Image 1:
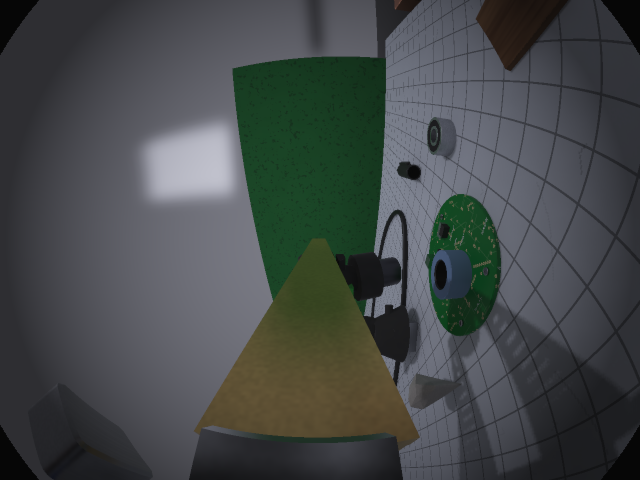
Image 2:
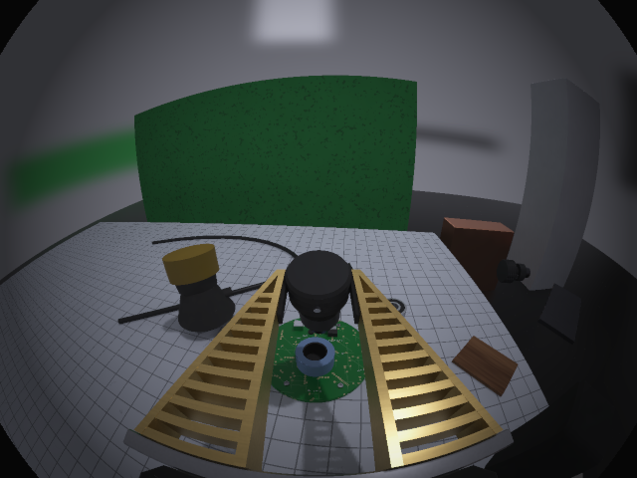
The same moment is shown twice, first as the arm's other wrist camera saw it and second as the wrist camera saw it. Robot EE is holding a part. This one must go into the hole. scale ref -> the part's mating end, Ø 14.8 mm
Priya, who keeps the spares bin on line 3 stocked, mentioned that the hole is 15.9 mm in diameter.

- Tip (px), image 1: [395, 270]
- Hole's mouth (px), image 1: [440, 274]
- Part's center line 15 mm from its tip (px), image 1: [369, 275]
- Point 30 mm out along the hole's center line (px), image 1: [390, 275]
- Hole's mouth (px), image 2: [315, 351]
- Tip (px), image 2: [320, 324]
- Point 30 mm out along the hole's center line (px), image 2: [314, 321]
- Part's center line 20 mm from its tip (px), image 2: [319, 306]
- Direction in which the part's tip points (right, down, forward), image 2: [0.03, 0.78, 0.62]
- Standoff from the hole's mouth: 27.7 mm
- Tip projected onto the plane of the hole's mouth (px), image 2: [320, 351]
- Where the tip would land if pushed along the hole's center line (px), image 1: [441, 269]
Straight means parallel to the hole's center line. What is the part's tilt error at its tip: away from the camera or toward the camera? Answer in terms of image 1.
The tip is off by 11° away from the camera.
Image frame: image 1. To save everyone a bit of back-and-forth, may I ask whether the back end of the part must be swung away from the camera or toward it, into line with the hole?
Away
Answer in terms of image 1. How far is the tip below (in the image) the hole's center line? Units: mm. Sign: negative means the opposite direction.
-2.8
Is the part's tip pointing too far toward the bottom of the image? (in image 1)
No
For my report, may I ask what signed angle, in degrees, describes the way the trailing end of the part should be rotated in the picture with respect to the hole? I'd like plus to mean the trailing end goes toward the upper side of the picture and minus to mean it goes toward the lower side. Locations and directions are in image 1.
+10°
